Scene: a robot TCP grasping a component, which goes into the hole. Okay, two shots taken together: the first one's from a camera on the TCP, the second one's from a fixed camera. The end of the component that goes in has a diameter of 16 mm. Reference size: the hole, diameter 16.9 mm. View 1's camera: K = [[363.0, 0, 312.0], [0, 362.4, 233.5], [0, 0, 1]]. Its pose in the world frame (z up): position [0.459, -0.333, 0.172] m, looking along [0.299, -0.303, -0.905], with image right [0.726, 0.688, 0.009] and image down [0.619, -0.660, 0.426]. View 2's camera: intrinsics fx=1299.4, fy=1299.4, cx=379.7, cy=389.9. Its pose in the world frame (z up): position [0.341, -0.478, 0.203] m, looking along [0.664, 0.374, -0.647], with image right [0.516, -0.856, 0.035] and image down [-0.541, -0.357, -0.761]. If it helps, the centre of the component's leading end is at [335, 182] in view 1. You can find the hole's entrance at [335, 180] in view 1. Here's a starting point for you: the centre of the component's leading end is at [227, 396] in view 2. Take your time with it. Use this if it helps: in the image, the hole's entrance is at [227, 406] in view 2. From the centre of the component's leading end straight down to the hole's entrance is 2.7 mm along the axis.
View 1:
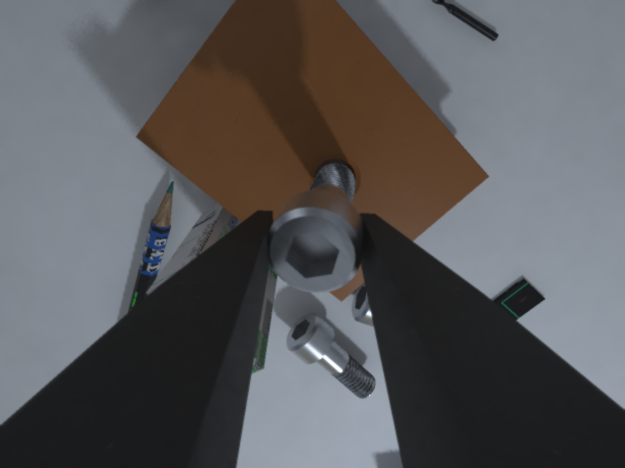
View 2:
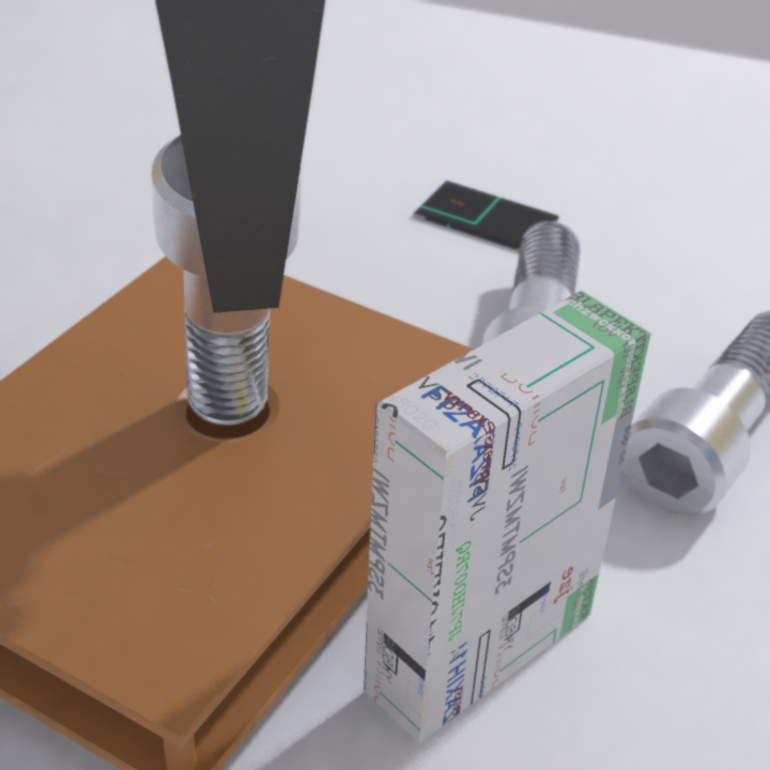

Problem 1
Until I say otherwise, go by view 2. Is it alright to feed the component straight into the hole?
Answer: No. Tilt the component's rear end 2° left and 9° to the far side, pivoting on its tip. Then guide it straight in.
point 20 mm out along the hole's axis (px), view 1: [338, 196]
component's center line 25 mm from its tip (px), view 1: [327, 205]
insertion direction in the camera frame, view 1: [-0.01, -0.43, 0.90]
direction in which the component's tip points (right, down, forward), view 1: [0.16, -0.44, 0.89]
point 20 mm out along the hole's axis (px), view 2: [223, 327]
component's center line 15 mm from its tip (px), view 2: [227, 345]
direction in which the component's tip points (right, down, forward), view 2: [-0.09, 0.65, 0.76]
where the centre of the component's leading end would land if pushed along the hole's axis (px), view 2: [227, 406]
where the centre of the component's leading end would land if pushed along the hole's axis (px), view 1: [335, 180]
